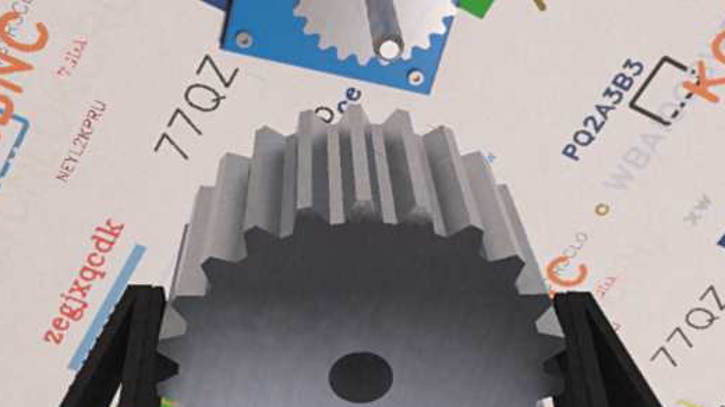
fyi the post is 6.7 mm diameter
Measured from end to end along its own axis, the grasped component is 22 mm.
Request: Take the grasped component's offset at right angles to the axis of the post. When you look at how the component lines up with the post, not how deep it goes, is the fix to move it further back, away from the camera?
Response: Yes
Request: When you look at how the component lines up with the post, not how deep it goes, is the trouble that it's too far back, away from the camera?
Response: No
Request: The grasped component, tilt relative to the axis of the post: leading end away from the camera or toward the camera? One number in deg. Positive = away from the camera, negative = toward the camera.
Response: 0
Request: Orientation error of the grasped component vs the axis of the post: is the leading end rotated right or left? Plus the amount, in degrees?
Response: 0°
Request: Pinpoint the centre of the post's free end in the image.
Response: (389, 49)
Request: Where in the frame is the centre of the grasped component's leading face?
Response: (352, 257)
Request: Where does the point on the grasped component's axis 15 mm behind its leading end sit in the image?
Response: (357, 334)
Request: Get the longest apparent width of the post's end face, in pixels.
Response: 18 px
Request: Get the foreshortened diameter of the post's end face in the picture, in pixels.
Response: 17 px
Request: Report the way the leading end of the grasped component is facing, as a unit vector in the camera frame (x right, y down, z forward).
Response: [-0.01, -0.35, 0.94]
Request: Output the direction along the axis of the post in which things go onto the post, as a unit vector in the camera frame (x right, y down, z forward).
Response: [-0.01, -0.35, 0.94]
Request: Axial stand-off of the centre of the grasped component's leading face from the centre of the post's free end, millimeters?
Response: 78 mm
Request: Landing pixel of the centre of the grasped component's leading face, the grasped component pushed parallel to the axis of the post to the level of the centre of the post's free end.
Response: (336, 39)
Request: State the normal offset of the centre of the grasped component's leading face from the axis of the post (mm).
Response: 11 mm
